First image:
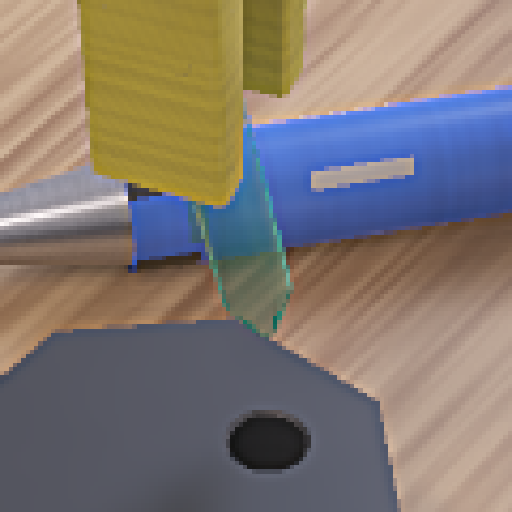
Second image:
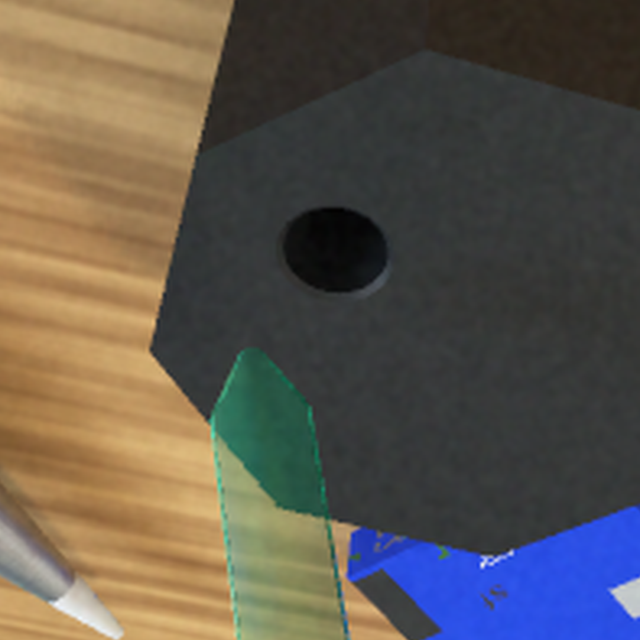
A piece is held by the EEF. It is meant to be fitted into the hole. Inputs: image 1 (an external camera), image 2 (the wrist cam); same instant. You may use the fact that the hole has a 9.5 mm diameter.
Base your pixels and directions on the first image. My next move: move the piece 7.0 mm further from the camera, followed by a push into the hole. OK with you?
No. That move goes the wrong way. Swing the piece's rear end 10° to the right and 9° further from the camera, pivoting on its tip. Move the piece 7.0 mm nearer to the camera. Then slide it straight in.
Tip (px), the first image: (267, 331)
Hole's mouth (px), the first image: (267, 440)
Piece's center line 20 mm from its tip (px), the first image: (237, 223)
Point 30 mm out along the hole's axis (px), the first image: (270, 254)
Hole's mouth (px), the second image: (335, 254)
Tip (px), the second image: (251, 355)
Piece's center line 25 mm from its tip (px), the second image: (284, 579)
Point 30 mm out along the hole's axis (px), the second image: (304, 478)
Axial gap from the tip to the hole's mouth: 11.4 mm
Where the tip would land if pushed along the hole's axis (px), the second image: (265, 277)
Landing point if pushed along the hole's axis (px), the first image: (266, 399)
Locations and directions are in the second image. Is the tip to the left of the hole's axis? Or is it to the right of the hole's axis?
Left
